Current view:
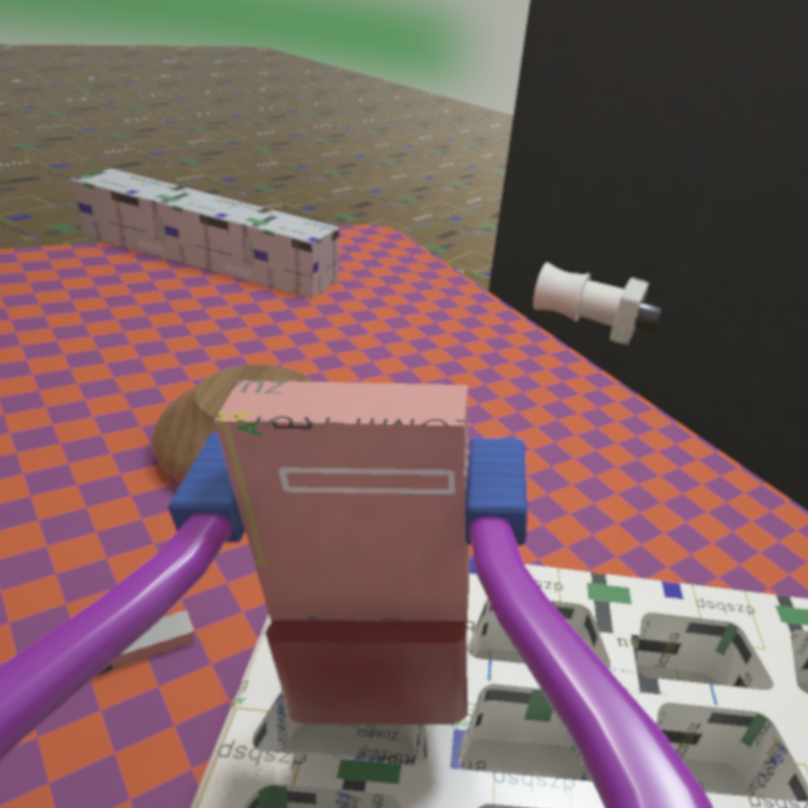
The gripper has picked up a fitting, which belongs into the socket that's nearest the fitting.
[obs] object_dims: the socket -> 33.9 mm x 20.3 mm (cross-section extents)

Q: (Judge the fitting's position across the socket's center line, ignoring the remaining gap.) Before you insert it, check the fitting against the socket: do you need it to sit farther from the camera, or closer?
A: Farther
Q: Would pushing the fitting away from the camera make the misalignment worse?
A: No
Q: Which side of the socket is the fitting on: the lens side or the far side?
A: the lens side
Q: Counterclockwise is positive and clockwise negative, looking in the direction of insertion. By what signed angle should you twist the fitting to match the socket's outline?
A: -2°
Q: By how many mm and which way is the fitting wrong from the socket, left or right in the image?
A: 6.7 mm right
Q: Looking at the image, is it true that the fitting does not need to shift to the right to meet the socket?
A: Yes
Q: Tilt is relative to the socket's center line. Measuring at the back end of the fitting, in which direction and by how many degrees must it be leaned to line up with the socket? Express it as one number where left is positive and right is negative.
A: -7°
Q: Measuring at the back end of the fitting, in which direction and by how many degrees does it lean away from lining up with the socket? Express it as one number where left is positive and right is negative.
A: +7°
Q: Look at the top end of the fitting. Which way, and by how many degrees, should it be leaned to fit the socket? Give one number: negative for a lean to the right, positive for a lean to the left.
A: -7°
